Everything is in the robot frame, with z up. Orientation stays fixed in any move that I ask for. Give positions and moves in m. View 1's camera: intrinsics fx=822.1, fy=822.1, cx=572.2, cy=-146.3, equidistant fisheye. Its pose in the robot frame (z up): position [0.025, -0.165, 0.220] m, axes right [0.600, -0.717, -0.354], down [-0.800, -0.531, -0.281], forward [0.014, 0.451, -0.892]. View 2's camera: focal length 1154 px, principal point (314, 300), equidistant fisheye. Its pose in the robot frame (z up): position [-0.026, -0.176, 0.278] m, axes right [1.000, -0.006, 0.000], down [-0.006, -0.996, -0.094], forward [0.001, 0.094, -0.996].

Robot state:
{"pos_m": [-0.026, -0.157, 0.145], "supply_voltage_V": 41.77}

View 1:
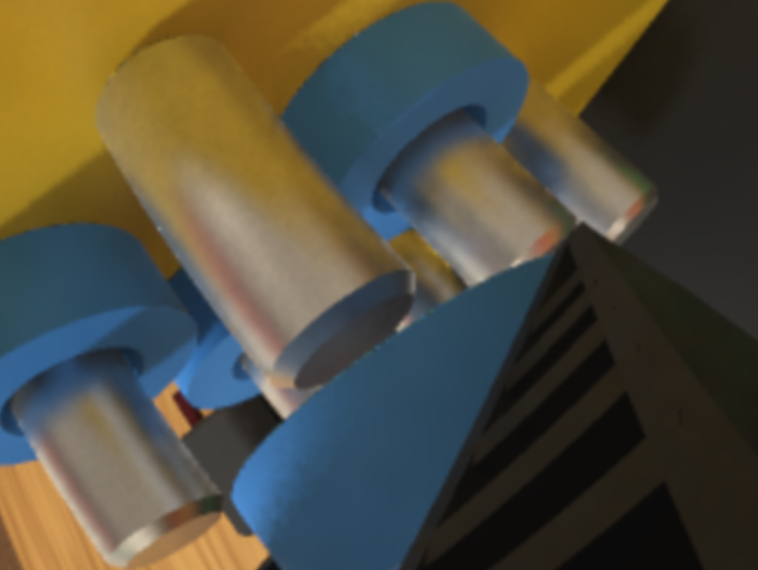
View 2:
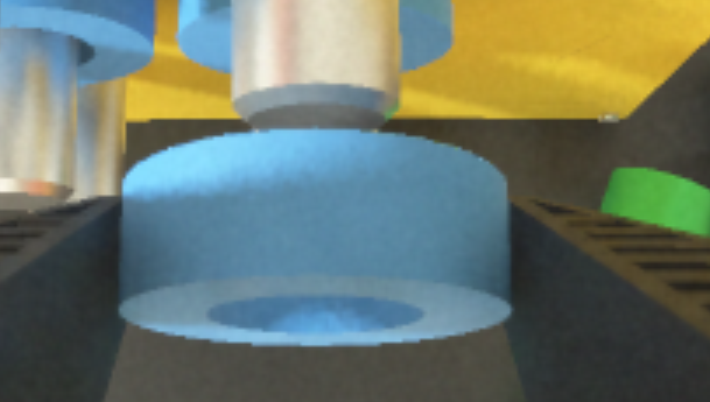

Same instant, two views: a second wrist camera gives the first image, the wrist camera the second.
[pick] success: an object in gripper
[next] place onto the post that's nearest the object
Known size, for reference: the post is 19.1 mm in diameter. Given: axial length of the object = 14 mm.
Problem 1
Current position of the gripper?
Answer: [-0.026, -0.157, 0.145]
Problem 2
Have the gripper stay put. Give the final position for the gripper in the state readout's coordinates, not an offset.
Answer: [-0.026, -0.157, 0.145]
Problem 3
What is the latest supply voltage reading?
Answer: 41.77 V
